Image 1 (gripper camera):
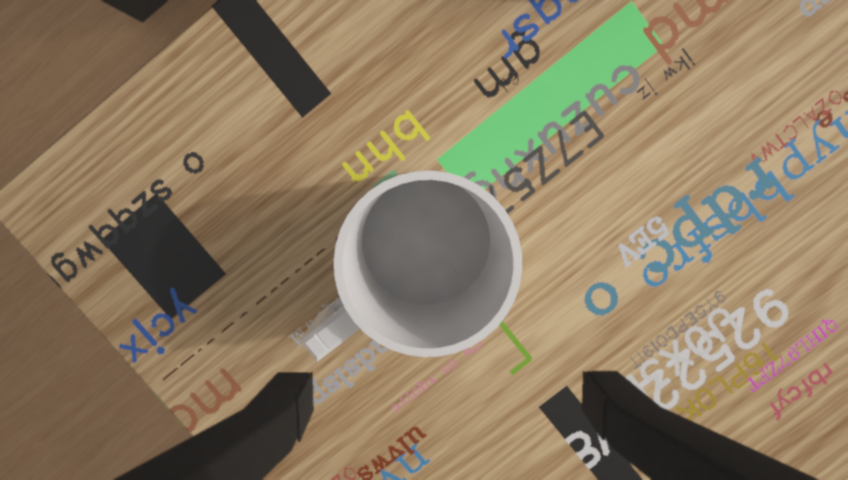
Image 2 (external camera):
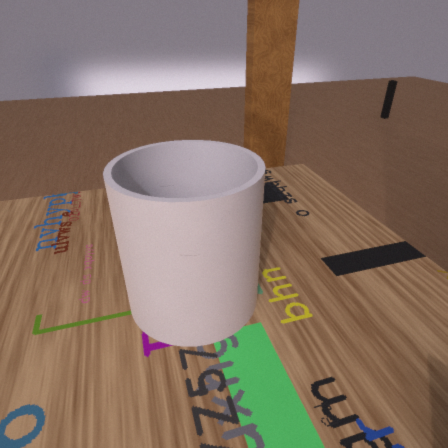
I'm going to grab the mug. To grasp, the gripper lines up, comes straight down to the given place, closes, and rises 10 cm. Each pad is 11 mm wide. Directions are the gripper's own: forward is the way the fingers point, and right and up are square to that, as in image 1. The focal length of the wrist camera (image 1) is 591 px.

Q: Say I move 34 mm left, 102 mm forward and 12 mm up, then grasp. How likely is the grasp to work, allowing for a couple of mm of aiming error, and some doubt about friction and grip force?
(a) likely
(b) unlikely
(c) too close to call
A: a
